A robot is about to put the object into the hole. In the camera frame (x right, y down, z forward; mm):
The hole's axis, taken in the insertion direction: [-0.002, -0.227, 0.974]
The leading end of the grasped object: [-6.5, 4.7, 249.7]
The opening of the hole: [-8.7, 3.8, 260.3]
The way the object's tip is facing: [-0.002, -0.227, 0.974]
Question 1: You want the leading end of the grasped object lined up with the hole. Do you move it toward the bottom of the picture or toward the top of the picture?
Down

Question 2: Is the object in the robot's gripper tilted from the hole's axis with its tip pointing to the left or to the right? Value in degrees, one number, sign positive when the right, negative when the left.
0

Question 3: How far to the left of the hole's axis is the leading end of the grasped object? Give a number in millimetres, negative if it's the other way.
-2.1
